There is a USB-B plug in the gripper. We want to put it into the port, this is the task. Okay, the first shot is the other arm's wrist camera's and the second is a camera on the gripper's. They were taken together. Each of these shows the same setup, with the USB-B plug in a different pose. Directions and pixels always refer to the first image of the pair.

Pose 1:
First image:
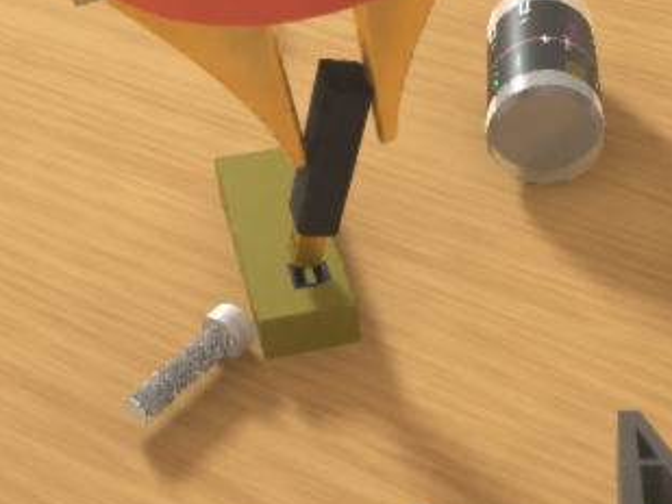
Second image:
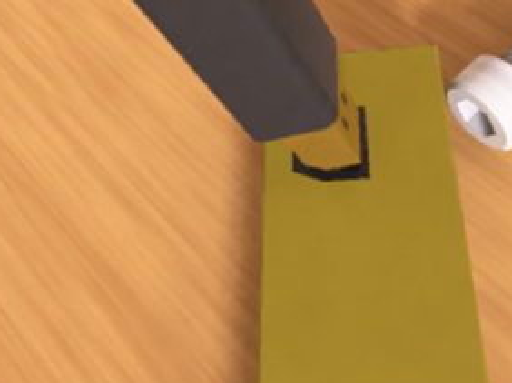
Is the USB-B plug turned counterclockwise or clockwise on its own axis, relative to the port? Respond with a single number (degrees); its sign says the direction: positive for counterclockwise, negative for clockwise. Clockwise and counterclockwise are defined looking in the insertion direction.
0
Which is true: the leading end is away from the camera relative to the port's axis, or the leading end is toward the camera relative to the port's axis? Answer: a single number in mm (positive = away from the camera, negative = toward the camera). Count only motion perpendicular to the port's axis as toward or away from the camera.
1.6
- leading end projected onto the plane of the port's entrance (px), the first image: [305, 269]
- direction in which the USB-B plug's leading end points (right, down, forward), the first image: [-0.25, 0.68, 0.69]

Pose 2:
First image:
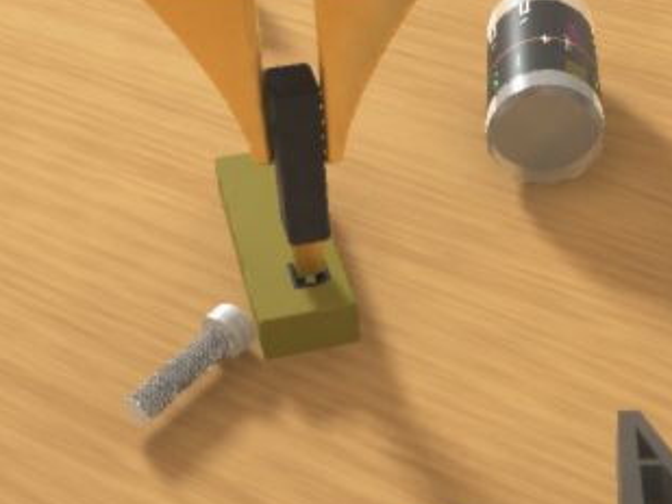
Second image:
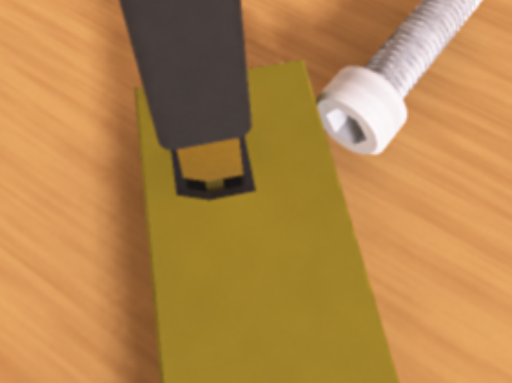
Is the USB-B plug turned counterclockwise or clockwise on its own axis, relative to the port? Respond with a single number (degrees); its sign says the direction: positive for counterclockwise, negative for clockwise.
0
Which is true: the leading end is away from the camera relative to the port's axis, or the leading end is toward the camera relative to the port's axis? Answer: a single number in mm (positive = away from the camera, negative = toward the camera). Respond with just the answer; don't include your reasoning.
0.0
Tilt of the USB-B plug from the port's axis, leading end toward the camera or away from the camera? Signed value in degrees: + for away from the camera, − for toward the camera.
0
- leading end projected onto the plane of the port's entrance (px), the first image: [309, 273]
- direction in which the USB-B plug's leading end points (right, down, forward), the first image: [-0.01, 0.69, 0.72]
